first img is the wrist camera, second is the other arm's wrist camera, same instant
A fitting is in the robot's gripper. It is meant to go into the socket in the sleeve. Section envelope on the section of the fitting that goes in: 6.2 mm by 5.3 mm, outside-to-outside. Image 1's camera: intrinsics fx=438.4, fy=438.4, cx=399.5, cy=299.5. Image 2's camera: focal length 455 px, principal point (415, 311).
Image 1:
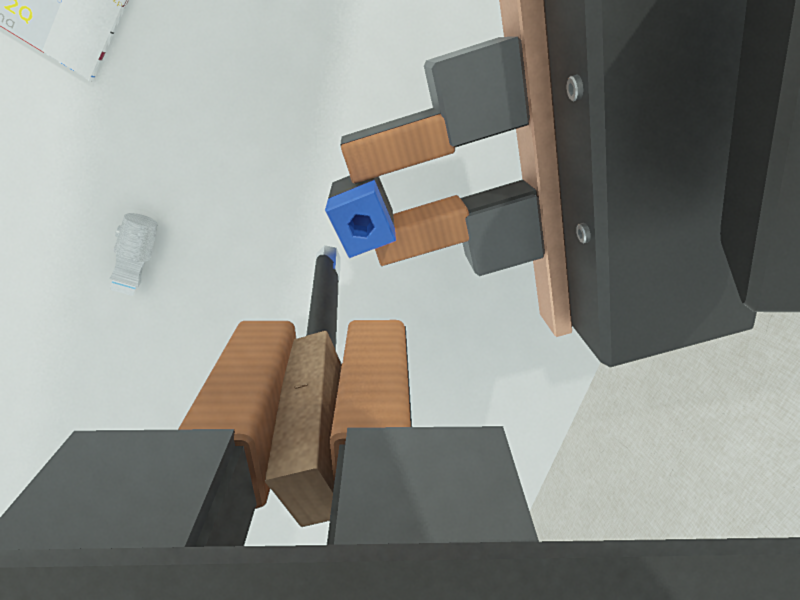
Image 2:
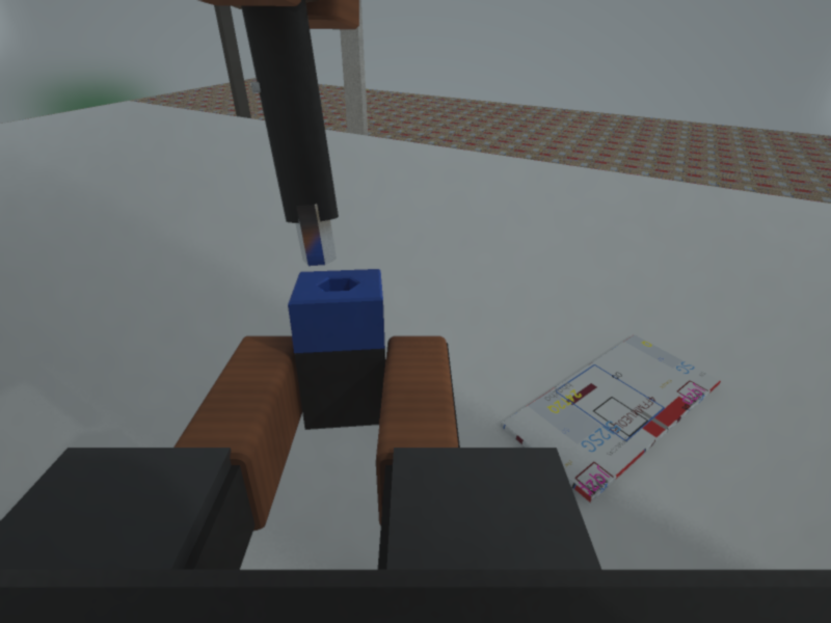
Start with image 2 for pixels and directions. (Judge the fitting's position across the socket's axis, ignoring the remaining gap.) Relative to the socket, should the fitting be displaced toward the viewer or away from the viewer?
Toward the viewer

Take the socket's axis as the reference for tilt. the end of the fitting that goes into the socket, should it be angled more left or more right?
left

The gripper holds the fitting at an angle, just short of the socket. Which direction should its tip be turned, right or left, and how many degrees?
Left, 4 degrees

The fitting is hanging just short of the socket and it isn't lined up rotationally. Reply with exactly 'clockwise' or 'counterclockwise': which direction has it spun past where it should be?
clockwise

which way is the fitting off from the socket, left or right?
left

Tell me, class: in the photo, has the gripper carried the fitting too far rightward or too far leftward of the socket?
It has carried it too far leftward.

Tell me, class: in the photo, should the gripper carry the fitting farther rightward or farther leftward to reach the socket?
It should carry it farther rightward.
